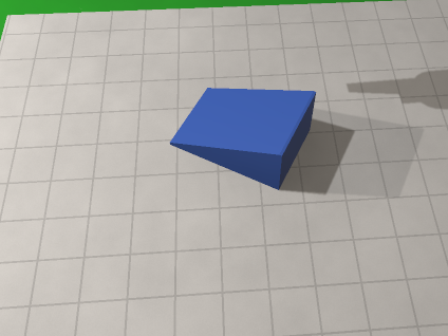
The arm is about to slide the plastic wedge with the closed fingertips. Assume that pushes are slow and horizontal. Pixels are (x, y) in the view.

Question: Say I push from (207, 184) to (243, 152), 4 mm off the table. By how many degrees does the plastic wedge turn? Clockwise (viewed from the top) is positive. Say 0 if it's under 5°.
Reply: 0
